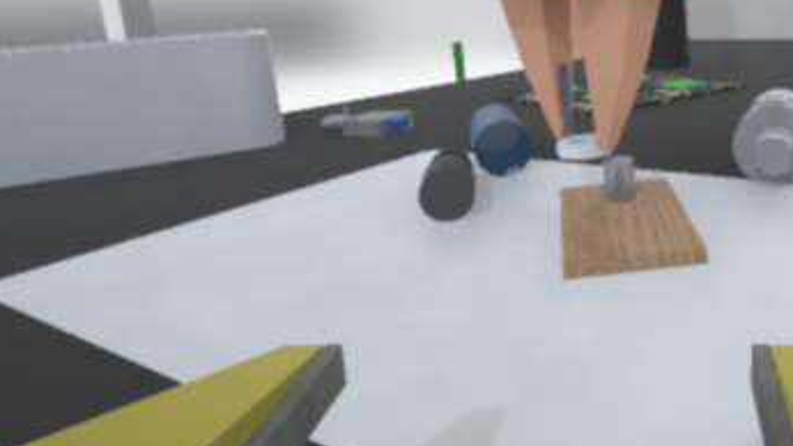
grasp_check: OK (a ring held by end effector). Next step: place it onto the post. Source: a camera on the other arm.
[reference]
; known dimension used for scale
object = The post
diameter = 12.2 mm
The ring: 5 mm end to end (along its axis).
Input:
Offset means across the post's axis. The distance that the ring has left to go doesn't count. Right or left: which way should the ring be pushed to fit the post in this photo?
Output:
It should be pushed to the right.
